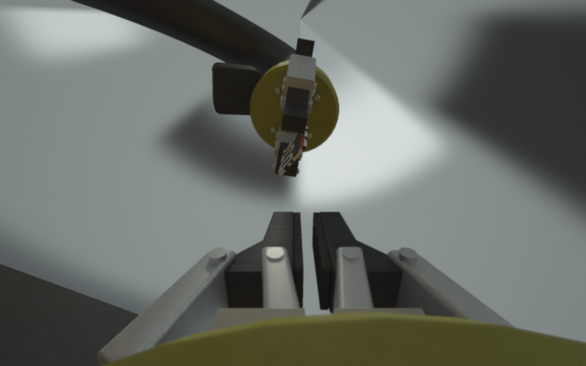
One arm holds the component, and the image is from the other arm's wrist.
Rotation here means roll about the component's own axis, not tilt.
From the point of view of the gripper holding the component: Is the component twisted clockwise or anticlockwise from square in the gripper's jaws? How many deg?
29° anticlockwise
